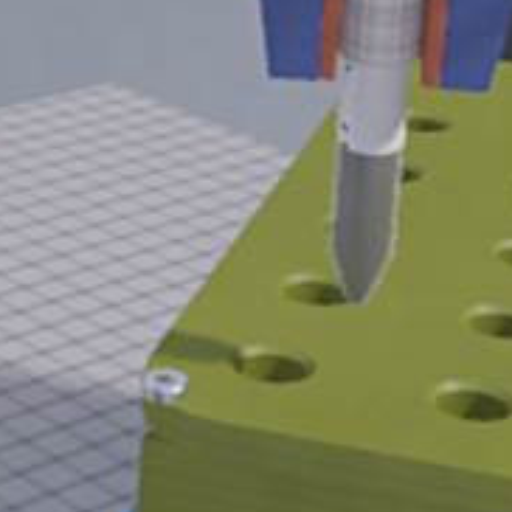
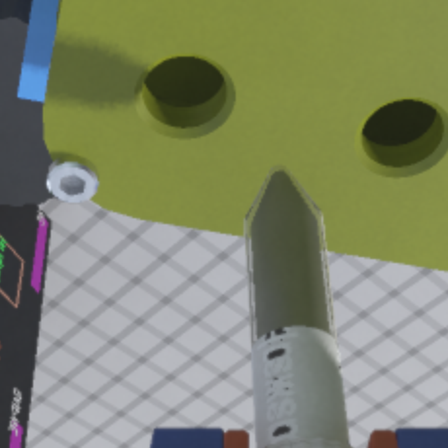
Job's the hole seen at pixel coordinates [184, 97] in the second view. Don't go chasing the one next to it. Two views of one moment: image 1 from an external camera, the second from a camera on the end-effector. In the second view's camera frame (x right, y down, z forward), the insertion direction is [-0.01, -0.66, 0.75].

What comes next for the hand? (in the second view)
Swing the held object's back end 8° closer to the camera, pivoting on its leading end. Shift the held object 10.8 mm left and 4.1 mm closer to the camera. Then guide it straight in.
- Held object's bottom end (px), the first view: (356, 304)
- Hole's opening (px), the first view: (272, 363)
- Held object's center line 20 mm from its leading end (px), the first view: (366, 180)
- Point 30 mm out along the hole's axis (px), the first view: (287, 167)
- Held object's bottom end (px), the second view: (279, 171)
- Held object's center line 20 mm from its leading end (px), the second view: (290, 303)
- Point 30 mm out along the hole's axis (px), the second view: (189, 254)
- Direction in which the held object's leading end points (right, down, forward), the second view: [0.00, -0.76, 0.65]
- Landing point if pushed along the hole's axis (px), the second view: (271, 116)
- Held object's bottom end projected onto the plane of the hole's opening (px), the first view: (349, 379)
